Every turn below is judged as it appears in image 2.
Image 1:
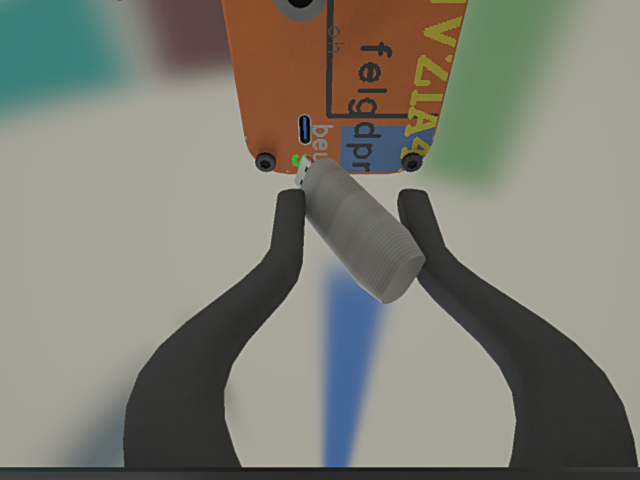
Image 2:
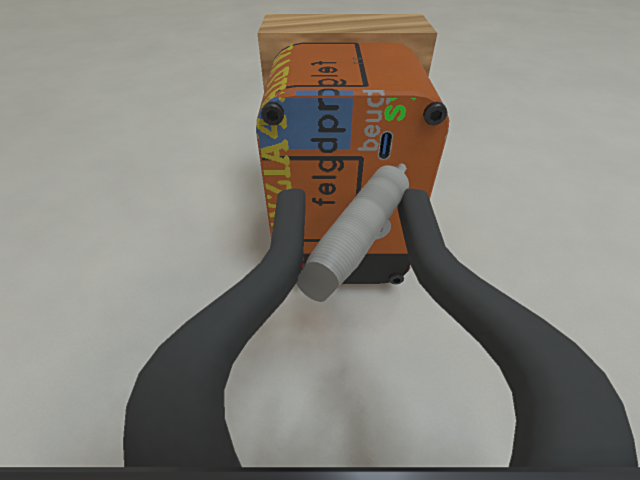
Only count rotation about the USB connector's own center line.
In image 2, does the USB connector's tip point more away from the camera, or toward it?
Away

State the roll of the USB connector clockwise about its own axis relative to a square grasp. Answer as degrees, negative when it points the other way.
24
